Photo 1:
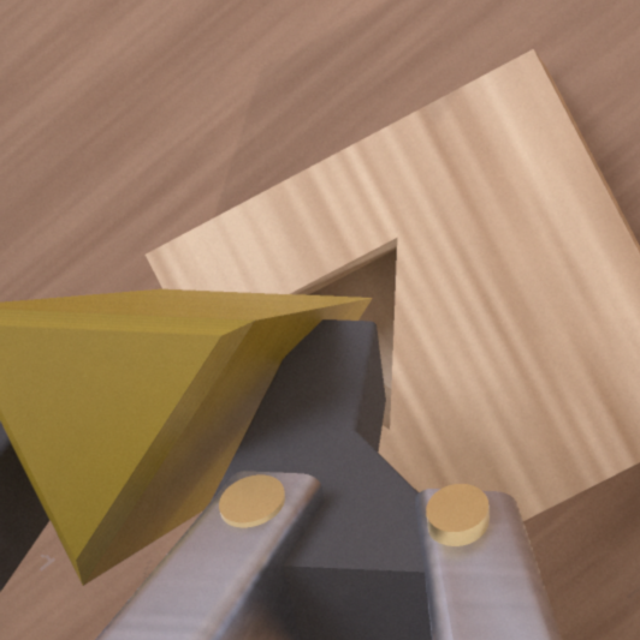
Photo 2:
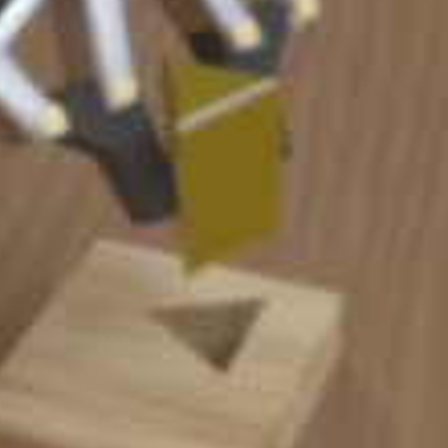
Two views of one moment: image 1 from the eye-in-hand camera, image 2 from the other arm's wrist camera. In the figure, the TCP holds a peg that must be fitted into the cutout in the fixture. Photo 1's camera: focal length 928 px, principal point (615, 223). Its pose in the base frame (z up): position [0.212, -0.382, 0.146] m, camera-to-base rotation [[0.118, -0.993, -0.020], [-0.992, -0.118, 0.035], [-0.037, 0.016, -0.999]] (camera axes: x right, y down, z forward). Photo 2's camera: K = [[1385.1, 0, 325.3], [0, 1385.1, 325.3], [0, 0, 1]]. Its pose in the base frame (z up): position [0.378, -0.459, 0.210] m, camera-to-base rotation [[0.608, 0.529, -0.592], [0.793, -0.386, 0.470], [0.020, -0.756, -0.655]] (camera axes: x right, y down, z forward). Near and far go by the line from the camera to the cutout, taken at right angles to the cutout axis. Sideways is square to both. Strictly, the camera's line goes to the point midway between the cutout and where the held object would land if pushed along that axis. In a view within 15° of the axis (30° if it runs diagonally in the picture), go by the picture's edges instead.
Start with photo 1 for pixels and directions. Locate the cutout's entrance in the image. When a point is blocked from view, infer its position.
(338, 331)
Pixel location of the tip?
(267, 353)
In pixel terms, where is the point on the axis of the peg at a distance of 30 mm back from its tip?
(133, 392)
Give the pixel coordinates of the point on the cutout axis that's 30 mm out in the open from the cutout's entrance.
(245, 367)
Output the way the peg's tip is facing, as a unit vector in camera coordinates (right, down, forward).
[0.00, 0.03, 1.00]
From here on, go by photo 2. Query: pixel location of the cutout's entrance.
(212, 326)
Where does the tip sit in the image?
(212, 239)
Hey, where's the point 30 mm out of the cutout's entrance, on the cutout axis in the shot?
(207, 212)
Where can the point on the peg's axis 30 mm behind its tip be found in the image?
(207, 116)
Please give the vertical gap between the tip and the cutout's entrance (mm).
23.3 mm
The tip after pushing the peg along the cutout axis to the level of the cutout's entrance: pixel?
(215, 327)
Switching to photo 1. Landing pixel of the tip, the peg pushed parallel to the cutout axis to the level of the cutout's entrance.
(335, 327)
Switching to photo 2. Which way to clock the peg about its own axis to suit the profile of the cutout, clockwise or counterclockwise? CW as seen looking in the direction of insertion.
counterclockwise
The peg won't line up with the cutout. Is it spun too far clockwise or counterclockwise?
It's spun 30° too far clockwise.
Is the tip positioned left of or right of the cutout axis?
right
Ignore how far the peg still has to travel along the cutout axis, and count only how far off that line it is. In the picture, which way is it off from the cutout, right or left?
right
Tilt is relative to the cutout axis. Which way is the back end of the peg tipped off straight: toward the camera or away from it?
The back end is tipped toward the camera.
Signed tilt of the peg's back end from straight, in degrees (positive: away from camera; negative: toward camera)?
-3°
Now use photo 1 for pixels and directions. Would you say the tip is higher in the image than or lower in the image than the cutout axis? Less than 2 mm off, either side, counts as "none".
none
